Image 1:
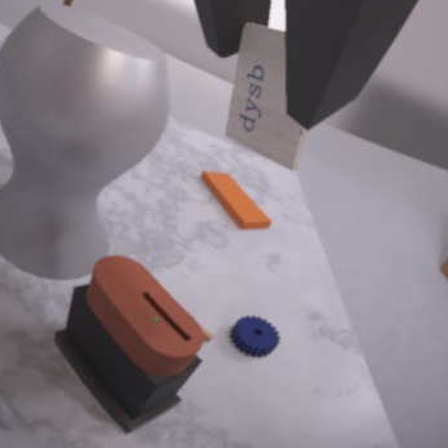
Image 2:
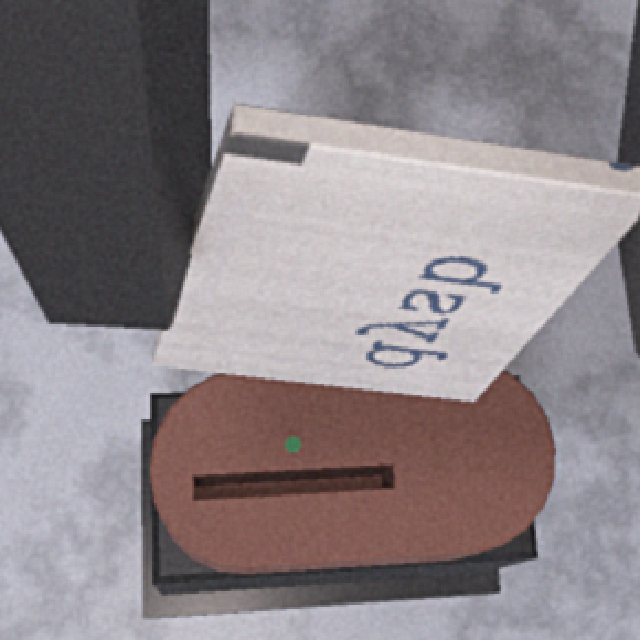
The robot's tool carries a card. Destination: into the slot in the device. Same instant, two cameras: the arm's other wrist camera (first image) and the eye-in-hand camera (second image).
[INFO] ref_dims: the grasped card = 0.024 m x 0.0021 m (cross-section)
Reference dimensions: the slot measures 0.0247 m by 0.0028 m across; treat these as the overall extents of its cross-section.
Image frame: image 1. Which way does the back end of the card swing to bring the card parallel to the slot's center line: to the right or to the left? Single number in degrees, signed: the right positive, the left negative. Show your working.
Bottom at [258, 152]
30 mm back along its center line: [280, 38]
If it were straight, that would be at [307, 46]
The difference has a component of 28.6 px to the left
At about 4.05 px/mm, that's 28.6 / 4.05 = 7.1 mm
Its back end leans asin(7.1 / 30) = 14° that way, so its bottom points to the right
So: 14
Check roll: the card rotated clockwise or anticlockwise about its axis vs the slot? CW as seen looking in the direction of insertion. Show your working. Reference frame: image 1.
Across its bottom, its midline runs from [227, 135] to [294, 170]
Matched to the slot, that would run from [223, 136] to [297, 169]
So it's rolled about 7° clockwise
So: Clockwise
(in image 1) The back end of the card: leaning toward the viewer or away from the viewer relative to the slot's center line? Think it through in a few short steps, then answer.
If it were straight, the card would be seen about 72° from end-on
It's seen about 67° from end-on
Its back end leans 72 - 67 = 5° toward the viewer, so its bottom points away from the viewer
So: Toward
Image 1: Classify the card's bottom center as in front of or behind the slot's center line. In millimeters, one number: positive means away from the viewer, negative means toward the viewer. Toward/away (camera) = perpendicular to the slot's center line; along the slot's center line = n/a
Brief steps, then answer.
Bottom at [258, 152], slot at [165, 315]
Gap along the axis ≈ 75.1 mm
Pushed straight in, it lands at [170, 321]
Its miss has a component of 2.4 px toward the viewer
Scale that way ≈ 1.95 px/mm
Offset = 2.4 / 1.95 = 1.2 mm
So: -1.2
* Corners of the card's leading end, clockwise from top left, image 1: [224, 135], [230, 134], [297, 169], [291, 171]
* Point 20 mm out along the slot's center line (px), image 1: [181, 283]
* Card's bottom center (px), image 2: [316, 371]
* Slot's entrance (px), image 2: [294, 481]
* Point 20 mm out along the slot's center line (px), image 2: [305, 461]
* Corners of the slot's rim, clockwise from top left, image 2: [193, 475], [392, 464], [394, 487], [194, 499]
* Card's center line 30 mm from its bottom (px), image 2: [439, 169]
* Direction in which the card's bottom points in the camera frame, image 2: [-0.26, 0.52, 0.81]
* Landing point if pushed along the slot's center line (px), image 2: [272, 483]
